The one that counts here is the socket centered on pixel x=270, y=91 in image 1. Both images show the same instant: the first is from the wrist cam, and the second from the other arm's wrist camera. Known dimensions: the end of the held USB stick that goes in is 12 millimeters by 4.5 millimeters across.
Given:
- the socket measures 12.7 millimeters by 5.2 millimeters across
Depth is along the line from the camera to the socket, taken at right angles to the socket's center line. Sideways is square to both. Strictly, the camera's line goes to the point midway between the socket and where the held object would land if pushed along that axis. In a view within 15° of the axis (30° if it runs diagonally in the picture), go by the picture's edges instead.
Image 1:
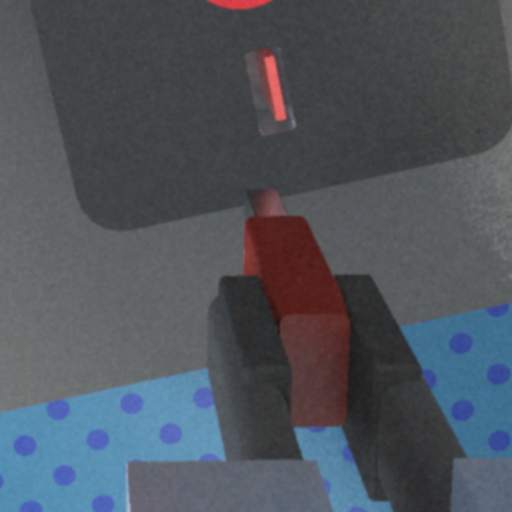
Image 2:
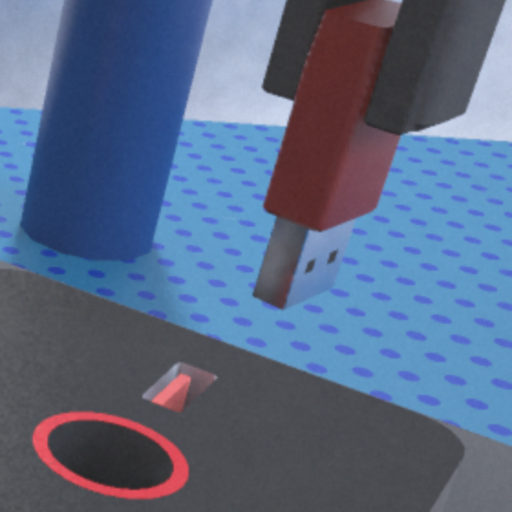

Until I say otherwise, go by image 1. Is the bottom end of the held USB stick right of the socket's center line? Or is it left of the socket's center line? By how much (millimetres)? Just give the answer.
9.8 mm left

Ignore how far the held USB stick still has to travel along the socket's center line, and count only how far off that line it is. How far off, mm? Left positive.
9.8 mm

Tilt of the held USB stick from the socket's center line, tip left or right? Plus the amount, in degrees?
0.7 degrees right

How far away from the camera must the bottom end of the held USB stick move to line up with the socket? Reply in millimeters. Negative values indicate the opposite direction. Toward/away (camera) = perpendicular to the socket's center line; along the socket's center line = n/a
-13.7

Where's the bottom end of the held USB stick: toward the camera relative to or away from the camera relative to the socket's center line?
away

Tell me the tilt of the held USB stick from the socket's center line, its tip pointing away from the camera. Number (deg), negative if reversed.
-0.2

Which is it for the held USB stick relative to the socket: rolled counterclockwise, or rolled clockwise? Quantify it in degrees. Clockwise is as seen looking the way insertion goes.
12.2 degrees clockwise

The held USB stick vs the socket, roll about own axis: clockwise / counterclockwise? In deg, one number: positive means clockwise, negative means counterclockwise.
12.2
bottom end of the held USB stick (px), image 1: (260, 229)
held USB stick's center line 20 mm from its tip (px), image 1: (284, 294)
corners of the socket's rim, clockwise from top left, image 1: (243, 53), (279, 45), (296, 128), (261, 136)
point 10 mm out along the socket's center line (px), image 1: (282, 112)
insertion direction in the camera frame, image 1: [-0.01, -0.20, 0.98]
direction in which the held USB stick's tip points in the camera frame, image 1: [0.00, -0.21, 0.98]
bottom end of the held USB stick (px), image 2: (292, 293)
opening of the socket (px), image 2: (179, 386)
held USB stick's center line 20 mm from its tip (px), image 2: (336, 153)
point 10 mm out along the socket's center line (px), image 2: (197, 319)
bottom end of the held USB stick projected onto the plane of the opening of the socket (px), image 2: (271, 361)
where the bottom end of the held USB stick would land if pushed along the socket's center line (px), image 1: (248, 201)
